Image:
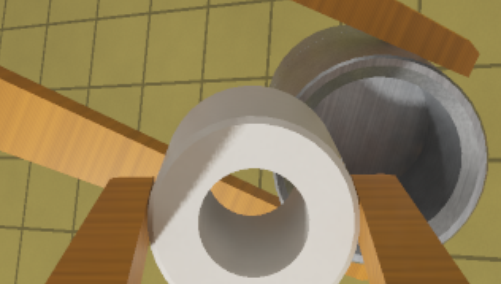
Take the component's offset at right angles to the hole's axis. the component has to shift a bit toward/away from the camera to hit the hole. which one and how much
away, 6.0 mm

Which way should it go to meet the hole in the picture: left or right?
Right

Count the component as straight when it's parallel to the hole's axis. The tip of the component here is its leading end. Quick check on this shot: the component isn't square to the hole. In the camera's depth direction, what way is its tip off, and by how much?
Away from the camera, 2°
